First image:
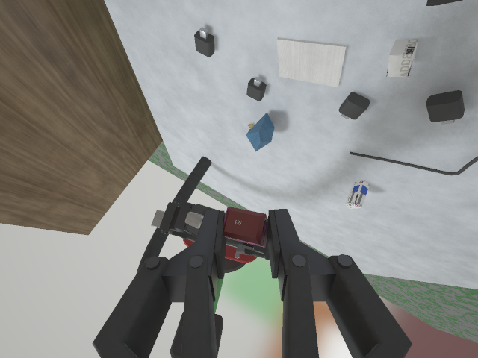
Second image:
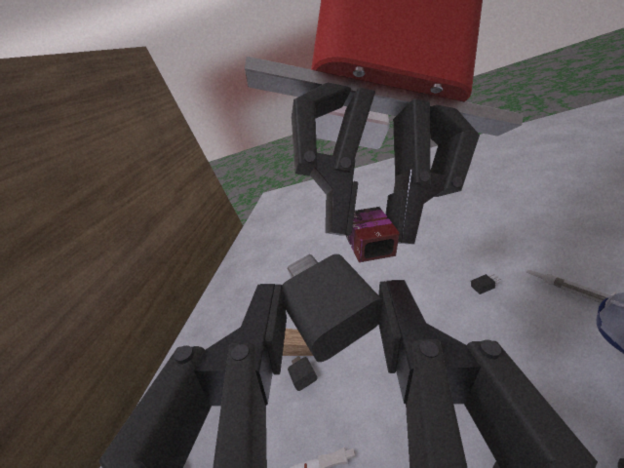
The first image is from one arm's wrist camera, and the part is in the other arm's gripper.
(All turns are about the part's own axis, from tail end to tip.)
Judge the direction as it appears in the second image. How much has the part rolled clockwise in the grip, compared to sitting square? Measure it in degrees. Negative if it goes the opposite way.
-7
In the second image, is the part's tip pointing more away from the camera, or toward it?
away
